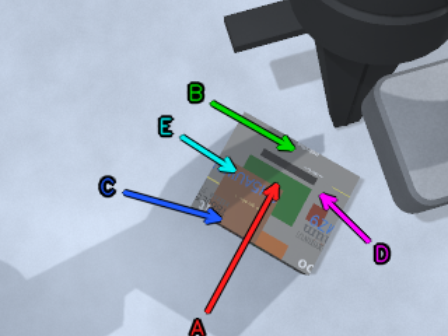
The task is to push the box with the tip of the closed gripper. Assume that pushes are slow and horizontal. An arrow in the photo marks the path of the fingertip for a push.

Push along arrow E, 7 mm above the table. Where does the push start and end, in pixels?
From [182, 137] to [233, 170]

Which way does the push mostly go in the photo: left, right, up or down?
right

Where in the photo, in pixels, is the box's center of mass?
[273, 193]

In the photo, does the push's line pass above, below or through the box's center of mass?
Through it

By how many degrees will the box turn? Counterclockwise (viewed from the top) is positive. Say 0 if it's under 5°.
0
